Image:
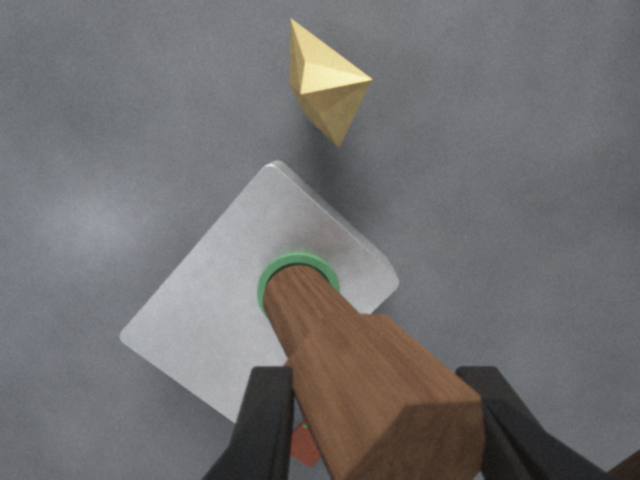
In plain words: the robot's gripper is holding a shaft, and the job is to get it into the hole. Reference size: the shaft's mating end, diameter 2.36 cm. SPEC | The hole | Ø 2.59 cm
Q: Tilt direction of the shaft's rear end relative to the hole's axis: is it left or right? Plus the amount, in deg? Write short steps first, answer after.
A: Tip at (295, 297)
50 mm back along its center line: (361, 387)
If it were straight, that would be at (280, 394)
The difference has a component of 79.7 px right
At about 4.51 px/mm, that's 79.7 / 4.51 = 17.7 mm
Its rear end leans asin(17.7 / 50) = 21° that way, so its tip points left
=> Right, 21 deg

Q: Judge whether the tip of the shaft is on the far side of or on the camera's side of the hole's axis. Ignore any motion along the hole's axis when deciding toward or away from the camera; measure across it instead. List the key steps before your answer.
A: Tip at (295, 297), hole at (298, 294)
Gap along the axis ≈ 10.6 mm
Pushed straight in, it lands at (297, 285)
Its miss has a component of 8.9 px towards the camera
Scale that way ≈ 2.44 px/mm
Offset = 8.9 / 2.44 = 3.6 mm
=> Camera's side

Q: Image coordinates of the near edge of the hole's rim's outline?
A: (303, 262)

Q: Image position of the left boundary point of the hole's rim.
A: (264, 289)

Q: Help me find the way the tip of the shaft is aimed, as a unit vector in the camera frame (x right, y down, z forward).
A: [-0.36, -0.27, 0.90]

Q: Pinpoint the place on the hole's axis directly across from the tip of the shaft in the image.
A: (296, 307)

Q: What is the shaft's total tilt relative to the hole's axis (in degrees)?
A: 21 deg
